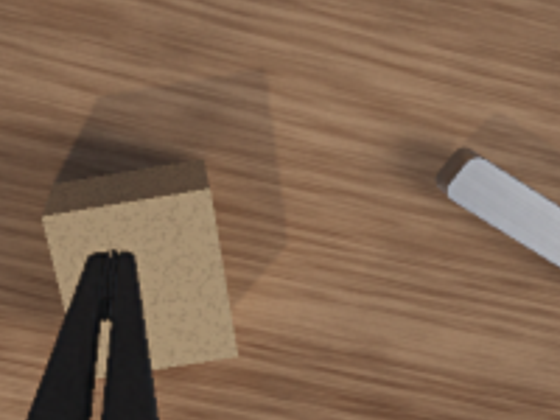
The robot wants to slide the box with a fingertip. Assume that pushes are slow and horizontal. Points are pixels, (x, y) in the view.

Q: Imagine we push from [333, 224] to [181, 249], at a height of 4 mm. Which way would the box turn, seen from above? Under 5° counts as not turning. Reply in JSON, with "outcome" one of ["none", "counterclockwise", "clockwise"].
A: {"outcome": "none"}
